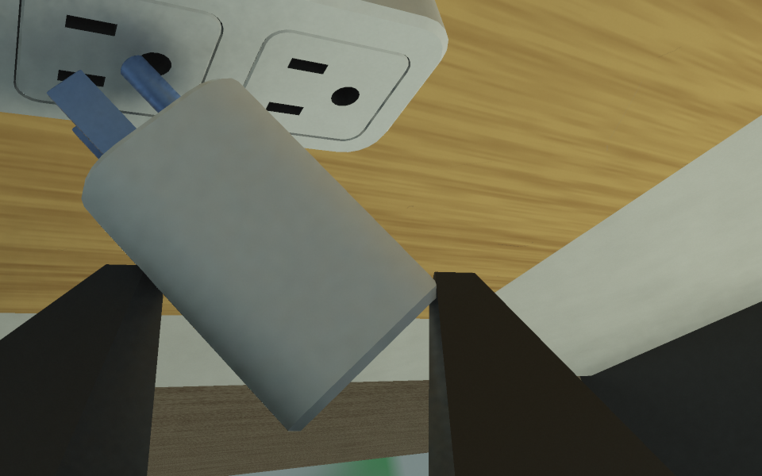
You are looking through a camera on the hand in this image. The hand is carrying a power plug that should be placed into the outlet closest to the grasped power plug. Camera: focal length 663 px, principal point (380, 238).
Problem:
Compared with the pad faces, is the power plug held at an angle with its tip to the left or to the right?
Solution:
left

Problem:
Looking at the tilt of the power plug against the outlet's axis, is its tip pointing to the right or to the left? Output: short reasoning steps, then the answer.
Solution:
Tip at (101, 84)
50 mm back along its center line: (305, 298)
If it were straight, that would be at (114, 369)
The difference has a component of 198.9 px to the right
At about 6.99 px/mm, that's 198.9 / 6.99 = 28.5 mm
Its tail end leans asin(28.5 / 50) = 35° that way, so its tip points to the left
So: left

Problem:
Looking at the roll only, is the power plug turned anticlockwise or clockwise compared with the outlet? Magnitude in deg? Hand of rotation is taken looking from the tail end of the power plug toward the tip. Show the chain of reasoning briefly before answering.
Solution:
Across its tip, its midline runs from (60, 112) to (141, 56)
Matched to the outlet, that would run from (57, 99) to (142, 70)
So it's rolled about 26° anticlockwise
So: anticlockwise, 26°

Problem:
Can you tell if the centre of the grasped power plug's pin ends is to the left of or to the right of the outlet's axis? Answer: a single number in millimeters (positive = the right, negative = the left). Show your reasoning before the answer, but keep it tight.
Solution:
Tip at (101, 84), outlet at (118, 58)
Gap along the axis ≈ 5.4 mm
Pushed straight in, it lands at (100, 59)
Its miss has a component of 17.9 px to the left
Scale that way ≈ 6.29 px/mm
Offset = 17.9 / 6.29 = 2.8 mm
So: -2.8

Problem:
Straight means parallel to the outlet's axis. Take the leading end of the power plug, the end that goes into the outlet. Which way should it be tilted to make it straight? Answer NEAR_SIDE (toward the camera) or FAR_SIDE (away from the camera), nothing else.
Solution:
FAR_SIDE

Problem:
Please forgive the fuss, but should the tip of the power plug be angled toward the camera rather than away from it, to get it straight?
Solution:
No

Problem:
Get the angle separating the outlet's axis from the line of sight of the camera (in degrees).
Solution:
46°

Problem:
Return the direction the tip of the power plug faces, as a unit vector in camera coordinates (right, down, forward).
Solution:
[-0.70, -0.71, 0.12]

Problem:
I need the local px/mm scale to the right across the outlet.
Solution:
6.2
